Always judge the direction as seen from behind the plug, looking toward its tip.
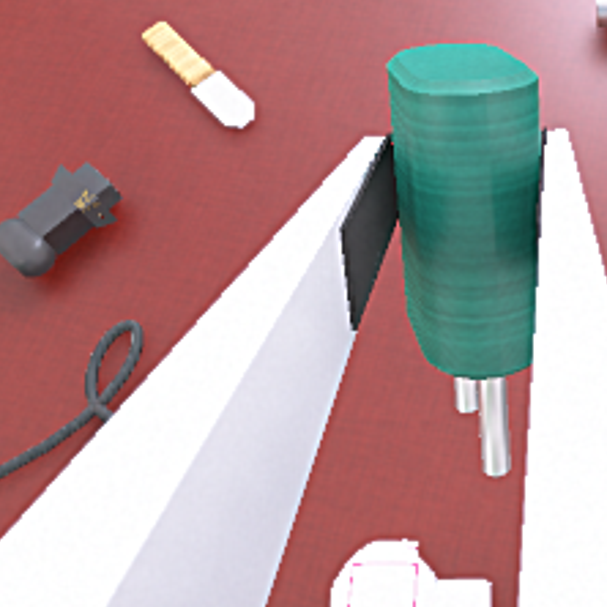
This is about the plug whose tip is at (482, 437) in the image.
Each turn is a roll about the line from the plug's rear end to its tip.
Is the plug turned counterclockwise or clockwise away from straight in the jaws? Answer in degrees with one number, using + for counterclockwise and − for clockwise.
18

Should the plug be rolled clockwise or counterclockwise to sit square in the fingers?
Clockwise
